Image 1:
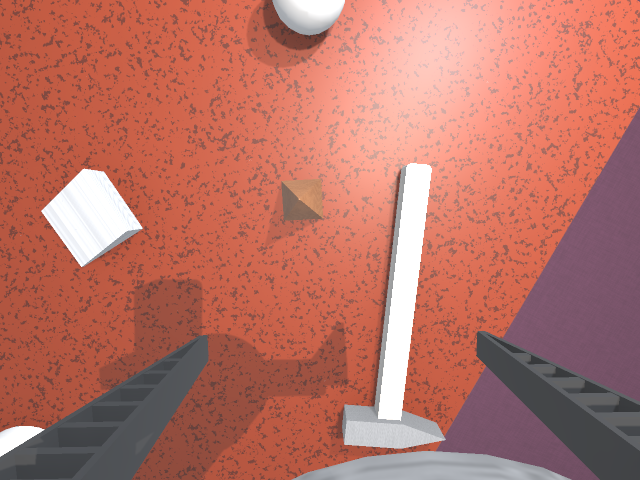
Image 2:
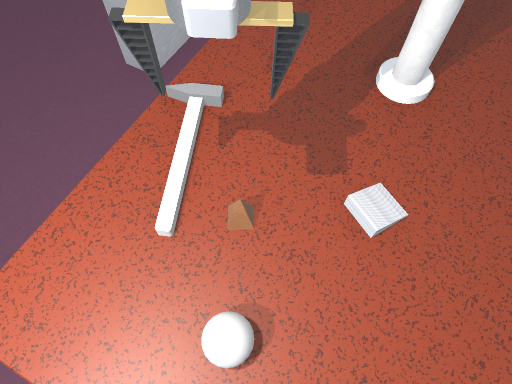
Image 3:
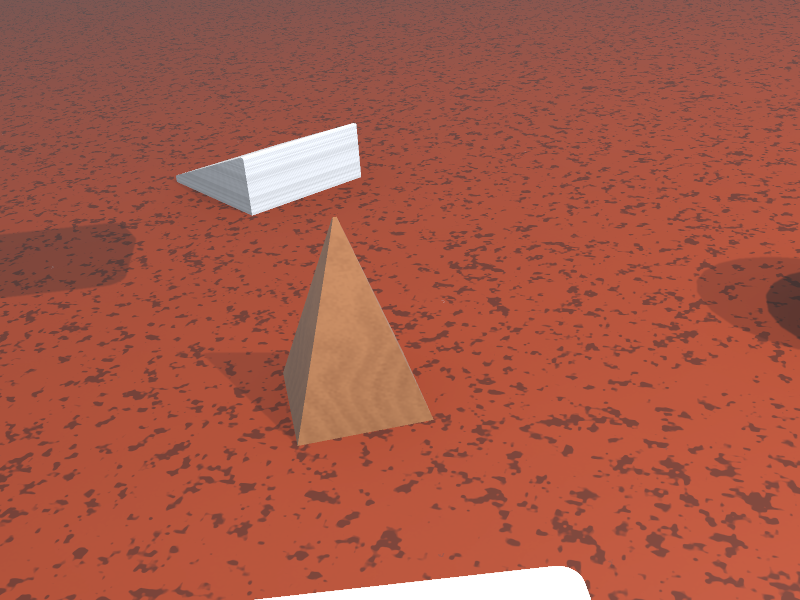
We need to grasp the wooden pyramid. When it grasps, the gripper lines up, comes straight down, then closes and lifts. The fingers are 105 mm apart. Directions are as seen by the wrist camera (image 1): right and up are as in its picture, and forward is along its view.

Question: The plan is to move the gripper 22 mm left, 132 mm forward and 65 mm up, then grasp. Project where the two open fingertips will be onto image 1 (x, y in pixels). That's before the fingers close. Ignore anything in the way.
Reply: (237, 211) and (370, 209)

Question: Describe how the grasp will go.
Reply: It's held firmly, and lifts cleanly.

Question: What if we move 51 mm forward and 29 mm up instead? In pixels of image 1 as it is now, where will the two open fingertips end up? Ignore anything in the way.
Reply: (240, 264) and (432, 262)

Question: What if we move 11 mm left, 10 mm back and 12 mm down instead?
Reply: (167, 391) and (460, 386)

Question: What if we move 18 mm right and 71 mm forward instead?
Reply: (277, 309) and (450, 306)

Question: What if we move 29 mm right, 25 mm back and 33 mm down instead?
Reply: (273, 479) and (605, 472)

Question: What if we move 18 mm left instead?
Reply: (162, 347) and (431, 343)

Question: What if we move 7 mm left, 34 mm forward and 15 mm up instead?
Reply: (218, 295) and (430, 292)

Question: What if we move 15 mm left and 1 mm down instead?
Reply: (168, 349) and (437, 345)
